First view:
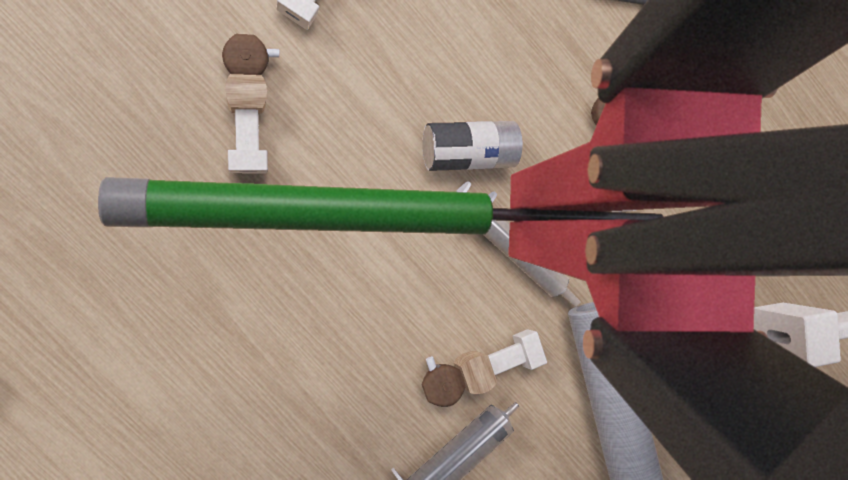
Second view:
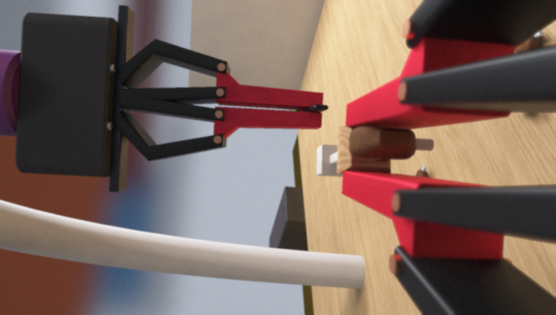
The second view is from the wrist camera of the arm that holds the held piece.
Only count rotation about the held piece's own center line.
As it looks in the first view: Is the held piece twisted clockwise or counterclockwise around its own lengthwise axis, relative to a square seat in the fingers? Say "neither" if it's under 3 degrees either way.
neither
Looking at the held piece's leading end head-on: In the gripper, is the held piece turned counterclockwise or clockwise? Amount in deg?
0 degrees
